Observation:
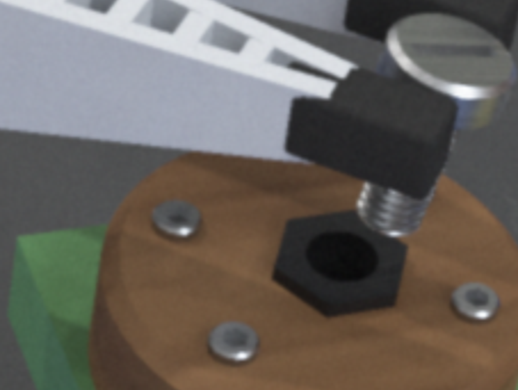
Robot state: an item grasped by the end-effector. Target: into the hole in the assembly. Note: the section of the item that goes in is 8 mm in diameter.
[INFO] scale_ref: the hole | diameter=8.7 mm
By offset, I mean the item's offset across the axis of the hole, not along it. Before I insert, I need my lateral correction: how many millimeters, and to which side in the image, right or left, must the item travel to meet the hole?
4 mm, left

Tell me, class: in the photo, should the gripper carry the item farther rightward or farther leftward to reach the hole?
It should carry it farther leftward.

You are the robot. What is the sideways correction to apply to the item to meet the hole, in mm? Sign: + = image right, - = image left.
-4 mm

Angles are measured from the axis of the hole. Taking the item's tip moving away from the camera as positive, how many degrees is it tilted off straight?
-6°

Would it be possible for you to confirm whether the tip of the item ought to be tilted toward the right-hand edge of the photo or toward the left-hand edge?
It ought to be tilted toward the right-hand edge.

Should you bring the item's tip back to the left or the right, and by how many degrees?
The right, 7°
